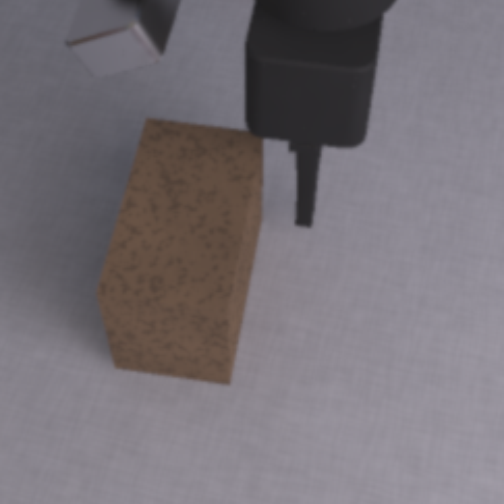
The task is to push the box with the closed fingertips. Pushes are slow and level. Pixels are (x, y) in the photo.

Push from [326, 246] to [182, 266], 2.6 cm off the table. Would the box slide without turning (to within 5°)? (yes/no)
yes
